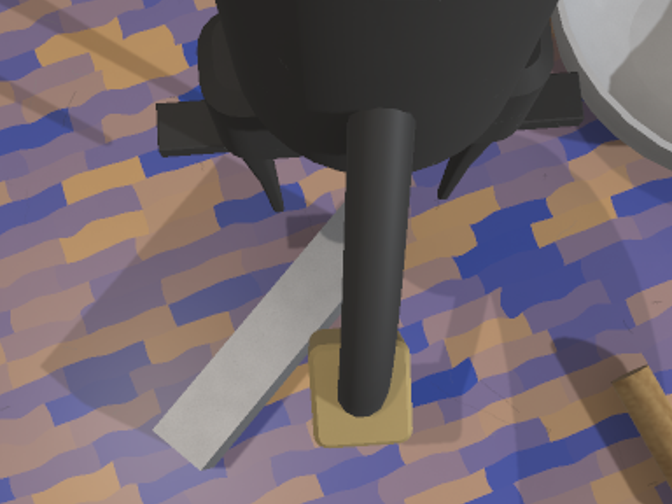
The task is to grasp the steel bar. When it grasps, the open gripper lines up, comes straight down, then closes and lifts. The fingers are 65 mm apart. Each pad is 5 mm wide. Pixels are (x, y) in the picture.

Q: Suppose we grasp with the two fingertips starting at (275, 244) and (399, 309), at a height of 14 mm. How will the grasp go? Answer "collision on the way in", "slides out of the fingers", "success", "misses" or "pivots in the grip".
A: pivots in the grip
